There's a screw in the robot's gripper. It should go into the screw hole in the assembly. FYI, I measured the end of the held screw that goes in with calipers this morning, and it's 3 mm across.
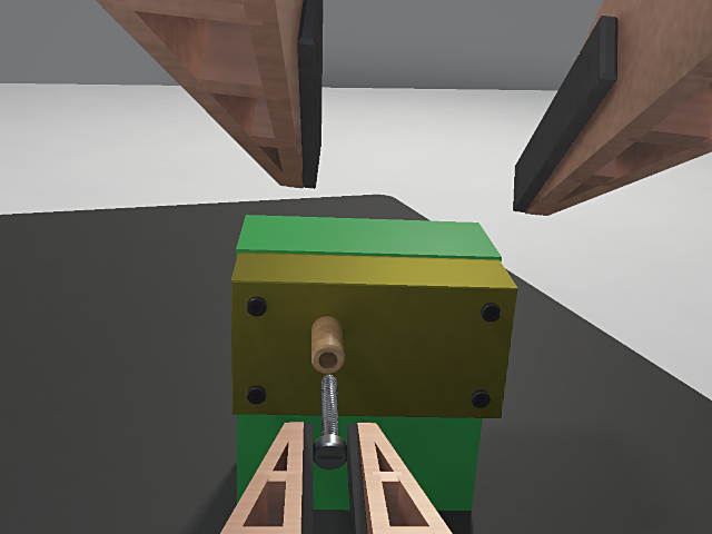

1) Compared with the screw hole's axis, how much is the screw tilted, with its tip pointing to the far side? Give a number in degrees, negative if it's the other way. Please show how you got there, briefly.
If it were straight, the screw would be seen about 29° from end-on
It's seen about 35° from end-on
Its back end leans 35 - 29 = 6° to the far side, so its tip points to the near side
Final answer: -6
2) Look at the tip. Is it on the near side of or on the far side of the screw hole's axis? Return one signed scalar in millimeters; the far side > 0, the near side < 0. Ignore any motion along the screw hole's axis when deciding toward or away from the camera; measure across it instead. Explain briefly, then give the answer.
Tip at [329, 381], screw hole at [328, 360]
Gap along the axis ≈ 10.5 mm
Pushed straight in, it lands at [328, 355]
Its miss has a component of 4.8 px to the near side
Scale that way ≈ 4.49 px/mm
Offset = 4.8 / 4.49 = 1.1 mm
Final answer: -1.1
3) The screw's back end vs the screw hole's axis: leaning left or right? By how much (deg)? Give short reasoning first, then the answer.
Tip at [329, 381]
20 mm back along its center line: [330, 452]
If it were straight, that would be at [331, 440]
The difference has a component of 2.0 px left
At about 6.12 px/mm, that's 2.0 / 6.12 = 0.3 mm
Its back end leans asin(0.3 / 20) = 1° that way, so its tip points right
Final answer: 1° left
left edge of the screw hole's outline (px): [318, 360]
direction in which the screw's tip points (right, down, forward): [-0.04, -0.45, 0.89]
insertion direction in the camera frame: [-0.05, -0.35, 0.94]
